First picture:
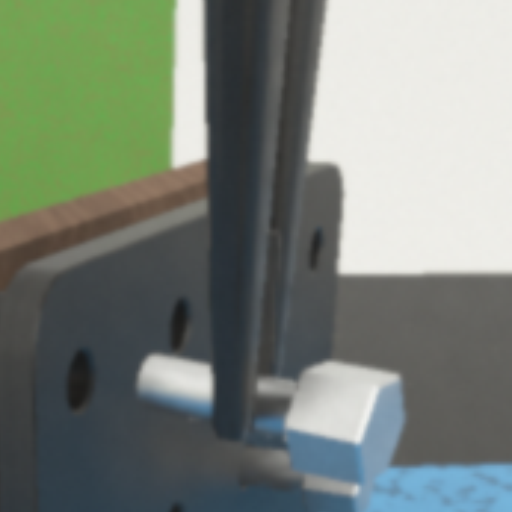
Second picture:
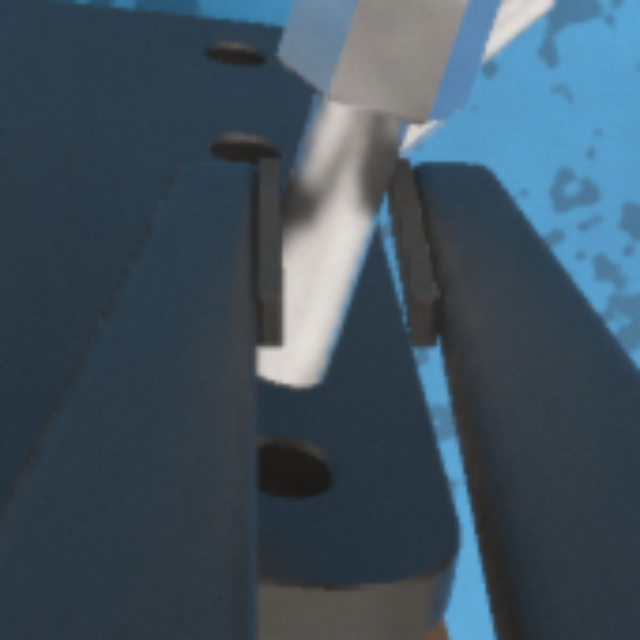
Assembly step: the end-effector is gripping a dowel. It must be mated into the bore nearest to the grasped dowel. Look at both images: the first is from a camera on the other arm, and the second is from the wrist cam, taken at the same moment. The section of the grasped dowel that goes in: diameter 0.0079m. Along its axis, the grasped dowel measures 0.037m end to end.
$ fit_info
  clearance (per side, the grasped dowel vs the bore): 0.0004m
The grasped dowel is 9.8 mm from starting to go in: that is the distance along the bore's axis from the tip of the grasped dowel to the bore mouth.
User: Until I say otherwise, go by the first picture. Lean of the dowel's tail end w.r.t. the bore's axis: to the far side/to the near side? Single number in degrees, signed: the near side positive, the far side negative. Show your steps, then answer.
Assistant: If it were straight, the dowel would be seen about 68° from end-on
It's seen about 60° from end-on
Its tail end leans 68 - 60 = 8° to the near side, so its tip points to the far side
=> 8

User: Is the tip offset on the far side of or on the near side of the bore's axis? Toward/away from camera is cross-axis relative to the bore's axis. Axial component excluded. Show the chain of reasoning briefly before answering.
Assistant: The first picture: tip at (147, 380), bore at (81, 381)
The second picture: tip at (277, 369), bore at (282, 465)
Let g be the gap along the axis, d the offset away from the first picture's camera, and s the offset downward in the first picture
s ≈ -1.4 mm
In the first picture it looks 9.5 mm out along the axis: 0.91 g + 0.42 d = 9.5
In the second picture it looks -1.7 mm across the axis (right is positive): -0.99 d + 0.15 s = -1.7
Solving: g = 9.7 mm, d = 1.5 mm
=> far side

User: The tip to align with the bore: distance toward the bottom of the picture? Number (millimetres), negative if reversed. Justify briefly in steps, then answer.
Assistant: Tip at (147, 380), bore at (81, 381)
Gap along the axis ≈ 9.8 mm
Pushed straight in, it lands at (86, 372)
Its miss has a component of 9.4 px toward the top of the picture
Scale that way ≈ 6.88 px/mm
Offset = 9.4 / 6.88 = 1.4 mm
=> 1.4

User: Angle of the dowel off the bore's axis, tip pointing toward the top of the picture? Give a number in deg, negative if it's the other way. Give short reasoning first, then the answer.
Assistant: Tip at (147, 380)
30 mm back along its center line: (334, 420)
If it were straight, that would be at (346, 407)
The difference has a component of 15.1 px toward the bottom of the picture
At about 7.43 px/mm, that's 15.1 / 7.43 = 2.0 mm
Its tail end leans asin(2.0 / 30) = 4° that way, so its tip points toward the top of the picture
=> 4

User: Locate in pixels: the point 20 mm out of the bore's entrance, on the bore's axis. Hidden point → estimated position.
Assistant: (208, 398)

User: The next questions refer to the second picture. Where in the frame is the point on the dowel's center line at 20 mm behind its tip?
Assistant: (347, 156)

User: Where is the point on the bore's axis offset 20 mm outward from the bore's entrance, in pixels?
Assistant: (314, 258)

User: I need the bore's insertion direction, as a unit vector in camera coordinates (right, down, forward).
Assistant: [-0.13, 0.93, 0.35]

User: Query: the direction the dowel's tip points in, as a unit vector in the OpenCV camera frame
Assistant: [-0.28, 0.91, 0.31]

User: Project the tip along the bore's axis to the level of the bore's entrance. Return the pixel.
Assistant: (262, 469)

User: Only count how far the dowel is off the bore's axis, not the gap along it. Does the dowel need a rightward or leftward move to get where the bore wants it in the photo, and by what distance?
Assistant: Rightward, 1.7 mm

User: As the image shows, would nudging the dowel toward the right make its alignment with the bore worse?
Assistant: No

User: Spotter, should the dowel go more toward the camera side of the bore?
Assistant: No

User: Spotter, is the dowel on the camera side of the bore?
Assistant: Yes
